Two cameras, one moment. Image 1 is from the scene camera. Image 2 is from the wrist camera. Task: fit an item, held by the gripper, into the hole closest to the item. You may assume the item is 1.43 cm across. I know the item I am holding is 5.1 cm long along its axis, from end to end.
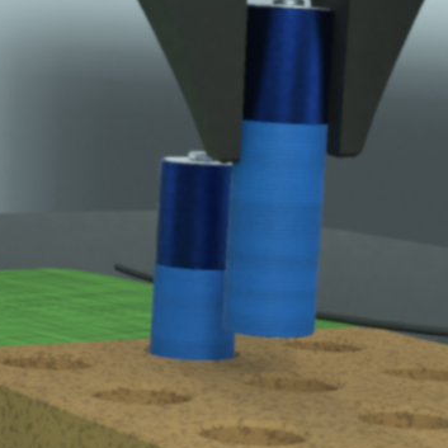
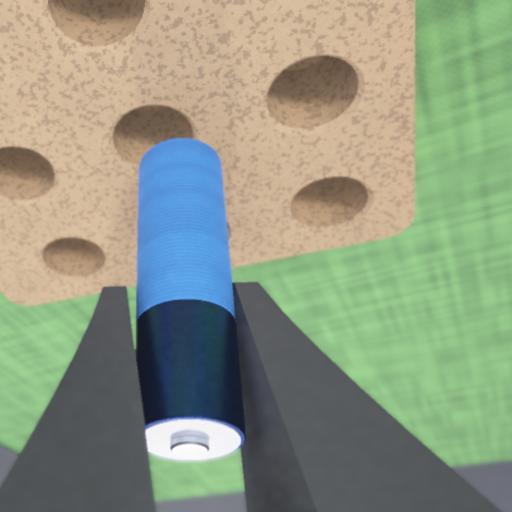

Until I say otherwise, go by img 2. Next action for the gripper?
Move the item 4.7 mm left. Then slide it straight in.
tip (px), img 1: [268, 331]
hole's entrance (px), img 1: [292, 382]
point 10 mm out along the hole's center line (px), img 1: [295, 318]
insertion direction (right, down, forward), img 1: [-0.06, 0.99, 0.09]
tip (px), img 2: [179, 168]
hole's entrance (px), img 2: [152, 140]
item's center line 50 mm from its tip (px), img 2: [189, 441]
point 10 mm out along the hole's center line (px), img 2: [152, 179]
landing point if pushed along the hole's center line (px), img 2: [178, 137]
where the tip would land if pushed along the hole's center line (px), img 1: [265, 382]
